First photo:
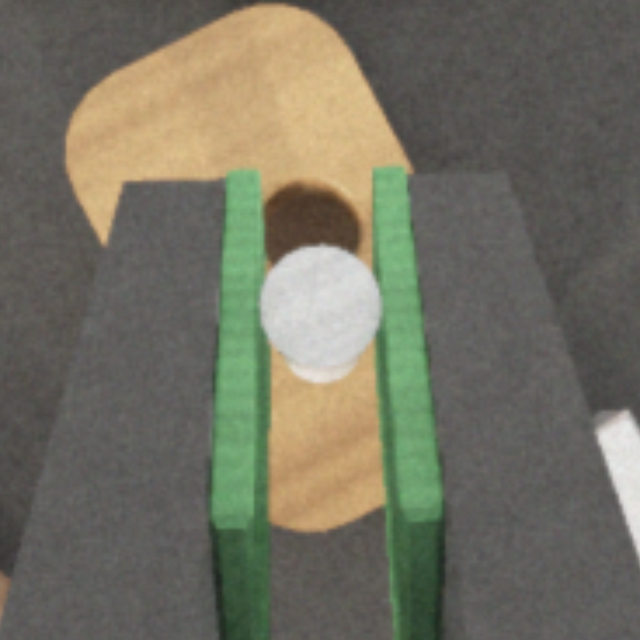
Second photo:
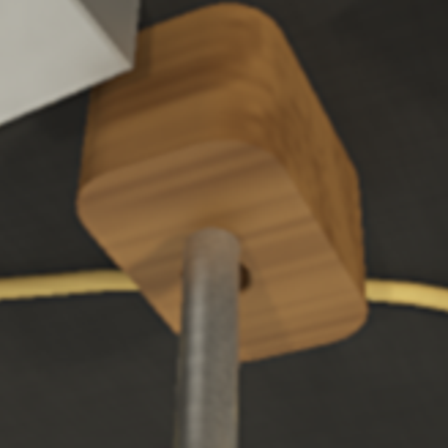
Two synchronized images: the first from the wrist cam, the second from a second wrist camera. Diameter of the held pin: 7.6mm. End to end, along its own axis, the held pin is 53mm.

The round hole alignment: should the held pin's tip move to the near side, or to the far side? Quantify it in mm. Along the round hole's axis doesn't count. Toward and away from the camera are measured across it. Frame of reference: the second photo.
Far side, 11.0 mm
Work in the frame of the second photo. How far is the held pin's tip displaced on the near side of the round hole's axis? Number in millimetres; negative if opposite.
11.0
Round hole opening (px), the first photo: [309, 229]
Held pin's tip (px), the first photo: [321, 342]
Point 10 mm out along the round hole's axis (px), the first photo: [308, 217]
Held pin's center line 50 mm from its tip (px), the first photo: [320, 309]
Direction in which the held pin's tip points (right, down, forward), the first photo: [-0.08, 0.01, 1.00]
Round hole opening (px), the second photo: [216, 279]
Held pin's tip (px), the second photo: [211, 246]
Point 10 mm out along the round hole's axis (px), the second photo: [214, 336]
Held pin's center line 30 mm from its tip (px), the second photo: [205, 440]
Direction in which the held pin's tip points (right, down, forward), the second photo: [0.04, -0.80, 0.59]
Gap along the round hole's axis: 2.6 mm
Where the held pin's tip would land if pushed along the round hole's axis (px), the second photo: [212, 231]
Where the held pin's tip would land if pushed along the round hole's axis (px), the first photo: [321, 343]
